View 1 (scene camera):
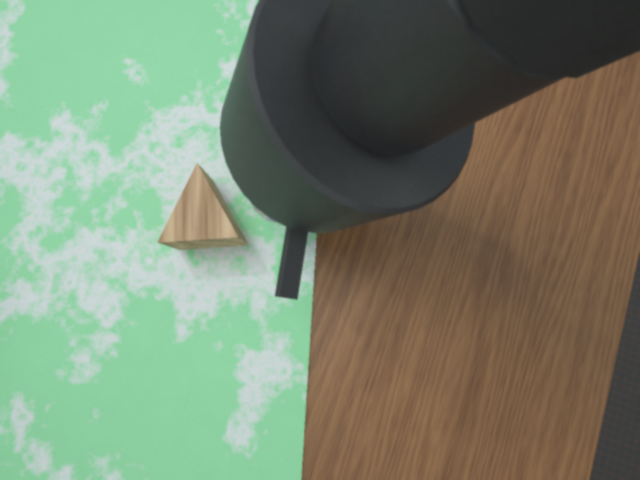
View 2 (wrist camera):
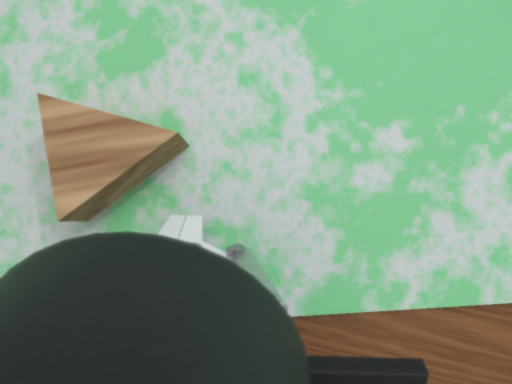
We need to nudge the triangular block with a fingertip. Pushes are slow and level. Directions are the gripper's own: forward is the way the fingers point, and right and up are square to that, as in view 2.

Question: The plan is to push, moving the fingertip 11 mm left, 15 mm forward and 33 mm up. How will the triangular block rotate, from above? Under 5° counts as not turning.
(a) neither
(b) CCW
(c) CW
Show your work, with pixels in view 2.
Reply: The push goes from (186, 239) to (160, 141).
In view 2, it goes mostly up.
The center of mass is at (104, 154). Projected to the push's height, it's at (112, 157).
The push's line passes right of the center of mass.
Pushing up, right of the center of mass, turns it counterclockwise.
Answer: b

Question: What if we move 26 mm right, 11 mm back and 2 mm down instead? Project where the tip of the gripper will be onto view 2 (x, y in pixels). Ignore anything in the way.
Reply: (256, 261)
